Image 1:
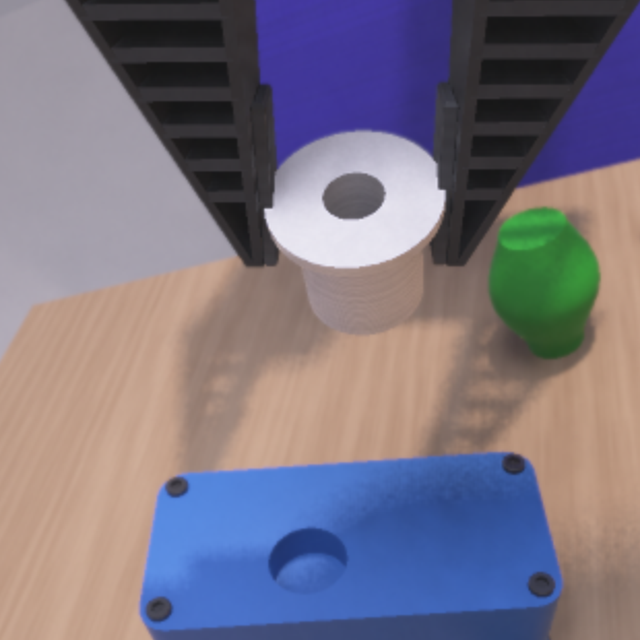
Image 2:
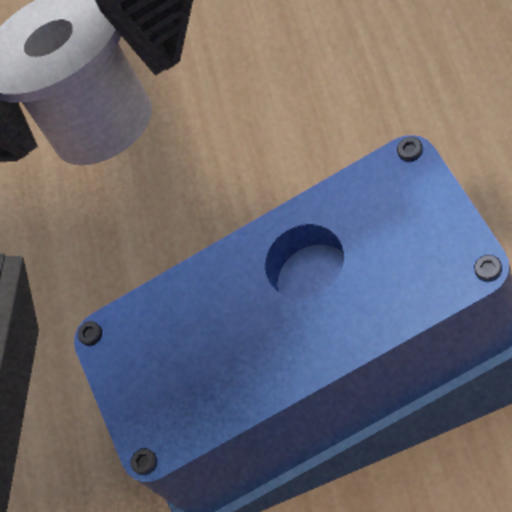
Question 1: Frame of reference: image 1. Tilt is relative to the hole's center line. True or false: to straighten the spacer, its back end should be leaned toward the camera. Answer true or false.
false
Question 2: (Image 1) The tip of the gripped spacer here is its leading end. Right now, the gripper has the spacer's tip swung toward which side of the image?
Right
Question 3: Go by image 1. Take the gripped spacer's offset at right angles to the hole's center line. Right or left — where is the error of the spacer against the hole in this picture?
Right
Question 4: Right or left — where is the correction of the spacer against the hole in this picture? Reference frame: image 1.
Left
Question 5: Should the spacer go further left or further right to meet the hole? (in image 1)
left
